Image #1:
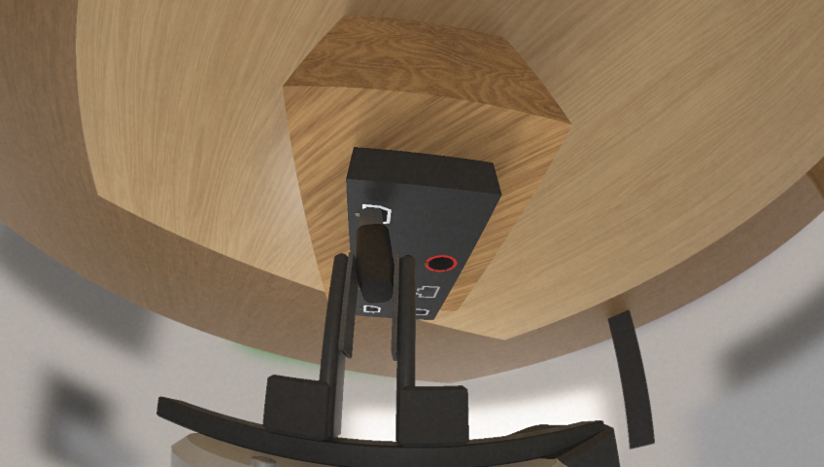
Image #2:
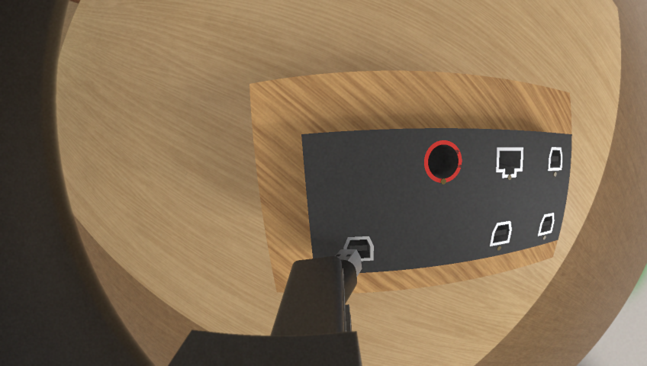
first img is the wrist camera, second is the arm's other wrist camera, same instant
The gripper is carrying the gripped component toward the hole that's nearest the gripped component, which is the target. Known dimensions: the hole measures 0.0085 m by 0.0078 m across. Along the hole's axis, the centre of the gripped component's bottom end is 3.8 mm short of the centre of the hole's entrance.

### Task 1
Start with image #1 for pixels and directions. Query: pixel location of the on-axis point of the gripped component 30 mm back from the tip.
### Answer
(376,280)

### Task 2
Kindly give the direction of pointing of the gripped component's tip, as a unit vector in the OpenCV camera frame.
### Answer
[-0.15, -0.59, 0.79]

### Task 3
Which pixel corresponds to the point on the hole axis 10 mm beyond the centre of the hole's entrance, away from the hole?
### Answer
(374,238)

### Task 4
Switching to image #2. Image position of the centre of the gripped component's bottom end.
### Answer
(349,258)

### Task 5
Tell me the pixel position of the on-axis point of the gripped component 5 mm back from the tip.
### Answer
(345,264)

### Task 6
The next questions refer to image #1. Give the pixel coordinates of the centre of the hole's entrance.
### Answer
(376,215)

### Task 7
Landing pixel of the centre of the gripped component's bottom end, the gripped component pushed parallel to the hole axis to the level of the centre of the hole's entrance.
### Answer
(372,209)

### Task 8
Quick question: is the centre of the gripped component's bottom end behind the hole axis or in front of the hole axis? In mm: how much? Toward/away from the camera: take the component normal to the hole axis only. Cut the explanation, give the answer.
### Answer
in front, 3.2 mm

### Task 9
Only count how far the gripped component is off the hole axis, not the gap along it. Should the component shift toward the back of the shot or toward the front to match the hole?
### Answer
Toward the back

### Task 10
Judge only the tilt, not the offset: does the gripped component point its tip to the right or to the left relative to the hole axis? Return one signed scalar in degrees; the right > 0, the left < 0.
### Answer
-6

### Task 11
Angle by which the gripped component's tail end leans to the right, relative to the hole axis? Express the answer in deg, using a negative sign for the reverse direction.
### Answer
+6

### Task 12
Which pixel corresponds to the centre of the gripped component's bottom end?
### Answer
(371,217)

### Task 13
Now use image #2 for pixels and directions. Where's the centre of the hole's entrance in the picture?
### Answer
(358,249)

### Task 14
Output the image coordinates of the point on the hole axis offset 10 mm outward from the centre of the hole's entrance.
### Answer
(360,263)

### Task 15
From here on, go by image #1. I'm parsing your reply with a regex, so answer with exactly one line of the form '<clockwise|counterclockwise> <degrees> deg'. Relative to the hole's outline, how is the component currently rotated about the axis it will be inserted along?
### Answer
counterclockwise 6 deg

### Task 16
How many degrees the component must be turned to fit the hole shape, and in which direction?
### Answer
6° clockwise

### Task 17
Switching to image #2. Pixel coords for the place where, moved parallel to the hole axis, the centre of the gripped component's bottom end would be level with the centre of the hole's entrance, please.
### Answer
(349,253)

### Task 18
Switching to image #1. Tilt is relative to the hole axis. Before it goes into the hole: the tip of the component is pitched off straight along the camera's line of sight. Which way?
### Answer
Away from the lens

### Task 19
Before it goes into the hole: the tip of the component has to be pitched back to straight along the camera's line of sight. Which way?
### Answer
Toward the lens

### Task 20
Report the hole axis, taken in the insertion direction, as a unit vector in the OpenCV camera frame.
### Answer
[0.00, -0.80, 0.60]
